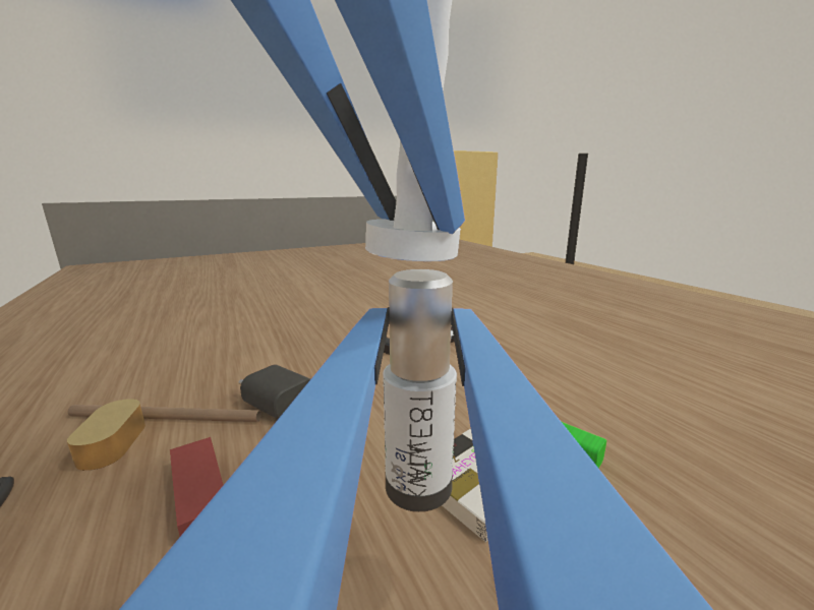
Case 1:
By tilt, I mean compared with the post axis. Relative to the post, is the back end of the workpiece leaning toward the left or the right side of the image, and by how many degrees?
Toward the right side, 4.1 degrees
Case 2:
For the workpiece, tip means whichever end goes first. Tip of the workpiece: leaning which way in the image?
Left
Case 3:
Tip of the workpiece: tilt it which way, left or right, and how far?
4.1° to the right
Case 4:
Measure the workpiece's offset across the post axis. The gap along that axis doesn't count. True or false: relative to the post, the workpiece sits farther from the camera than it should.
False
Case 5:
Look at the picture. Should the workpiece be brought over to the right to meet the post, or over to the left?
right
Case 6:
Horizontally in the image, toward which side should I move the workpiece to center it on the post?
The right.
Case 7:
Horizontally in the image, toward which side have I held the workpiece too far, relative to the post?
The left.
